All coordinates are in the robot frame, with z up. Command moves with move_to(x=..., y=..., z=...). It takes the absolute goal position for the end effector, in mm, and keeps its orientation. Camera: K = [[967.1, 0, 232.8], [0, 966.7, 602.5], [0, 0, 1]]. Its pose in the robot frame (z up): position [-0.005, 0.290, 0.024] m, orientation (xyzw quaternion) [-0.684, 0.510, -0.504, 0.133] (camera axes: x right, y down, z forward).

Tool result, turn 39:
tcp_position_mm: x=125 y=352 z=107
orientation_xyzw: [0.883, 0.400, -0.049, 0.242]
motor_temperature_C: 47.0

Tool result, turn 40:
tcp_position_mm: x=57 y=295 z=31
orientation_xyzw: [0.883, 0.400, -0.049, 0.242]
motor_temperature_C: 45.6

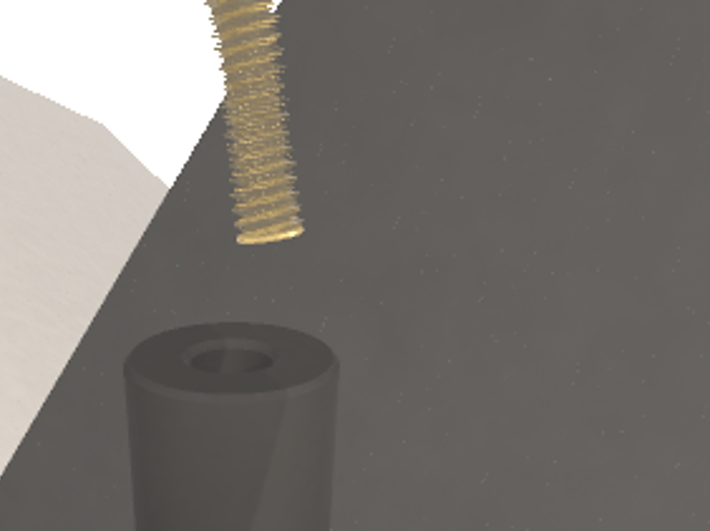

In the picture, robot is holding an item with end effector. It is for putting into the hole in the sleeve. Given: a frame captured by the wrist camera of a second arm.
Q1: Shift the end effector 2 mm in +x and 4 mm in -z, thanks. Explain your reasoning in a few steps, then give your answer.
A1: Now at x=57 y=295 z=31
Move by x=2 y=0 z=-4
x: 57 + 2 = 59
y: 295 + 0 = 295
z: 31 - 4 = 27
=> move_to(x=59, y=295, z=27)
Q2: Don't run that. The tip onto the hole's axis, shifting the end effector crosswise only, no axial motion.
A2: move_to(x=55, y=297, z=30)
